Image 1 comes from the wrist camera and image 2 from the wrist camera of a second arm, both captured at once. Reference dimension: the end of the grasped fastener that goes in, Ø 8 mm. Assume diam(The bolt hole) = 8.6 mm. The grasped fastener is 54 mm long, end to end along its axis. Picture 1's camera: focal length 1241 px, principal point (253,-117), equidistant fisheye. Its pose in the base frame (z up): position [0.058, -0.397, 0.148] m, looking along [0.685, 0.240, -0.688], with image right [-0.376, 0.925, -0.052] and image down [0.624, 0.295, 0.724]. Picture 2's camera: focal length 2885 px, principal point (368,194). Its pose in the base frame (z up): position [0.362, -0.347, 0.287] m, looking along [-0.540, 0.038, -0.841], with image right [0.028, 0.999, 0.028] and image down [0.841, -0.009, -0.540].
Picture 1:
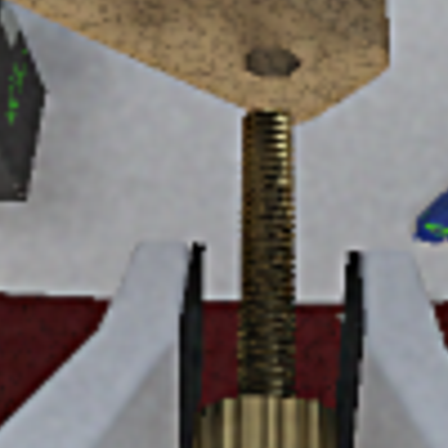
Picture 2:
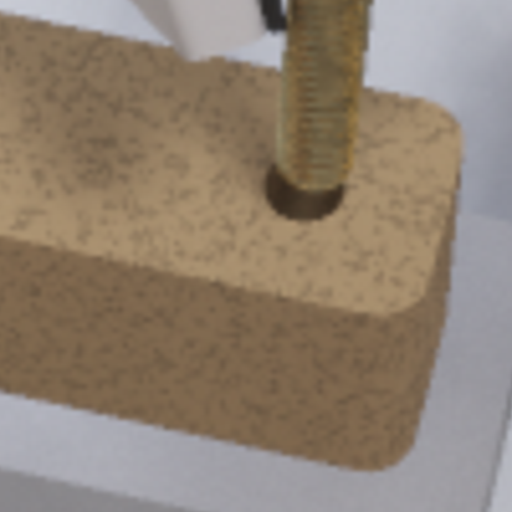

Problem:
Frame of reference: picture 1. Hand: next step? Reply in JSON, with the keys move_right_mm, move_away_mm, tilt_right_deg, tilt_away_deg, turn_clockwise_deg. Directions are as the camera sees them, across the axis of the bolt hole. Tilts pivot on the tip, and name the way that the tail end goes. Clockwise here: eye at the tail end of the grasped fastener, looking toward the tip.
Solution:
{"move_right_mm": 0.0, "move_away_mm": -2.6, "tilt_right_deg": -2, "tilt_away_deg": 0, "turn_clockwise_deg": 0}
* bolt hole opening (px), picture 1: (271,63)
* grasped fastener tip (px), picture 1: (267,119)
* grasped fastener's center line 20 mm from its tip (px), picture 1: (267,238)
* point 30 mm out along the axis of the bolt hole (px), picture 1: (261,239)
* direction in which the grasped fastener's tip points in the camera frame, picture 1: [0.01, -0.73, 0.69]
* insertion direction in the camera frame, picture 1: [0.05, -0.72, 0.69]
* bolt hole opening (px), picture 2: (304,186)
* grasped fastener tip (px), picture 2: (314,160)
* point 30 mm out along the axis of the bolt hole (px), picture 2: (307,12)
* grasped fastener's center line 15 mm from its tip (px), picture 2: (323,72)
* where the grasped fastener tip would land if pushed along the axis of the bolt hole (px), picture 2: (313,206)
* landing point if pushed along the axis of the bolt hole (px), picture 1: (270,72)
